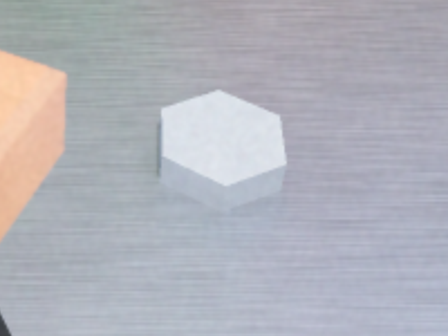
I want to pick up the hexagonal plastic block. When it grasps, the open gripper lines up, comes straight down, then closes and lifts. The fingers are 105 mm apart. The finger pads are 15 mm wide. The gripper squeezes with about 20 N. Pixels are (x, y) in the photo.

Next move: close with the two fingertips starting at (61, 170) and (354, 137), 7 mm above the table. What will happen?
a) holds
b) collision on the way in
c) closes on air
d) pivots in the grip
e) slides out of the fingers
a
